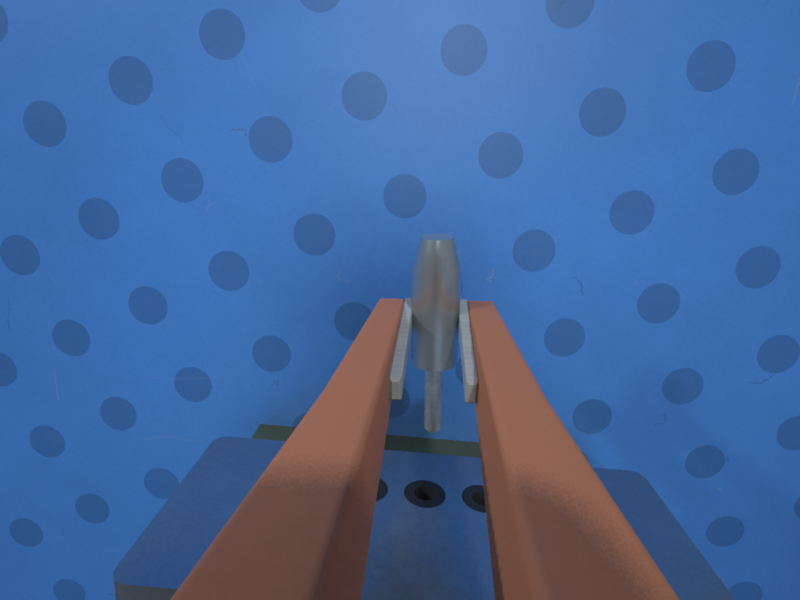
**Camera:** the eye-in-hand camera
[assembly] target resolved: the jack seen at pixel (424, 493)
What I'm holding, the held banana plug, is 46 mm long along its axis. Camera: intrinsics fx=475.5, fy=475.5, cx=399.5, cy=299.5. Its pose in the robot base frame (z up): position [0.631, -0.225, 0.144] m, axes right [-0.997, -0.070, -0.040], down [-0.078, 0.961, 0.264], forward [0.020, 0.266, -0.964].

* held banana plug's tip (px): (432, 428)
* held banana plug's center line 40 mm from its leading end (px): (436, 264)
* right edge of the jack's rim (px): (435, 494)
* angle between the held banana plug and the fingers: 90°
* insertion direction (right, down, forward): [-0.07, 0.96, 0.27]
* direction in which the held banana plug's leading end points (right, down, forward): [0.00, 0.94, 0.35]
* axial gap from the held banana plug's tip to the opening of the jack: 0.010 m
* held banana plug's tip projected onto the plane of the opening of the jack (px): (428, 464)
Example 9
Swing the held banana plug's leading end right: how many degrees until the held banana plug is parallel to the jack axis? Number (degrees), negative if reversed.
-3
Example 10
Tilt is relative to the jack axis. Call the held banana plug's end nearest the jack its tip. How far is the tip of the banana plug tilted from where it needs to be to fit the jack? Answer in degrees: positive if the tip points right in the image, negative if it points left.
+3°
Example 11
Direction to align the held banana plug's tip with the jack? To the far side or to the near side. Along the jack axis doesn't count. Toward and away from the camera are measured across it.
near side
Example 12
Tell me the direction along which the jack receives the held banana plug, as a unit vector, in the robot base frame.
[0.00, 1.00, 0.00]
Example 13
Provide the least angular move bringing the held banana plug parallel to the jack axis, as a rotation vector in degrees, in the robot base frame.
[5, 0, -4]
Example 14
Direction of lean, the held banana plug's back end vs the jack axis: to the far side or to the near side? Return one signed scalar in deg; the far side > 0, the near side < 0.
-5
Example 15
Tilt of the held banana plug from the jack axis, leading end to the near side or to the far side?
far side
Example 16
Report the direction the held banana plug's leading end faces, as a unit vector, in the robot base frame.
[-0.07, 0.99, -0.09]
